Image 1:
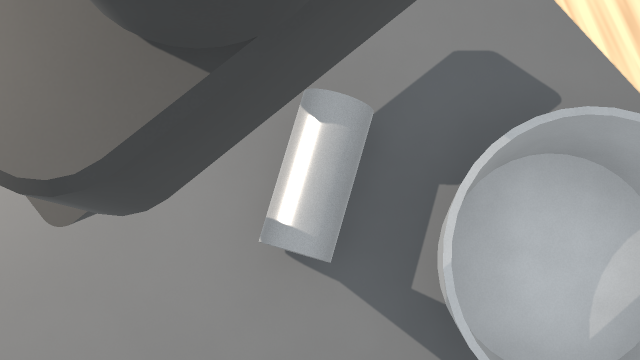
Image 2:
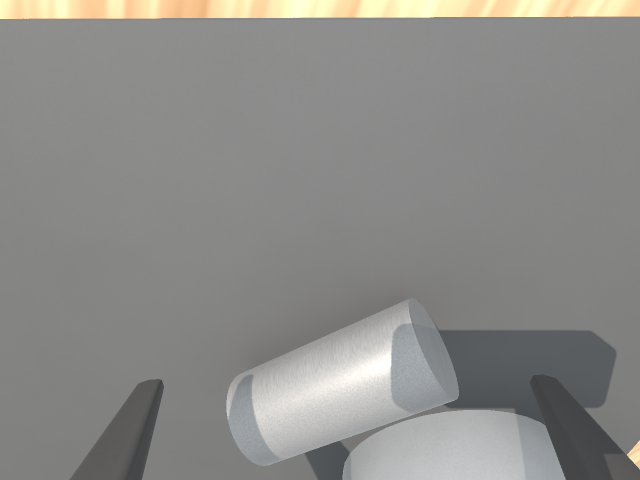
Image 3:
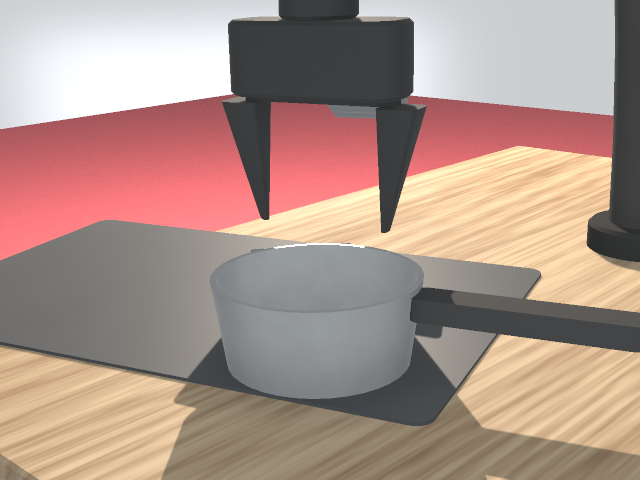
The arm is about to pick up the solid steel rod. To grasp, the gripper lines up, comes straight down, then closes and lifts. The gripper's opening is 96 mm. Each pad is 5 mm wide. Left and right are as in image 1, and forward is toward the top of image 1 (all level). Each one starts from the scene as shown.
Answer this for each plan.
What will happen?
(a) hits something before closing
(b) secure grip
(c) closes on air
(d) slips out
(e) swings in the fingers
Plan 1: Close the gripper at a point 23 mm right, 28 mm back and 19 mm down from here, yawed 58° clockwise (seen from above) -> a
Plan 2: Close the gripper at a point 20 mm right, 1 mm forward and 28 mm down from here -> d
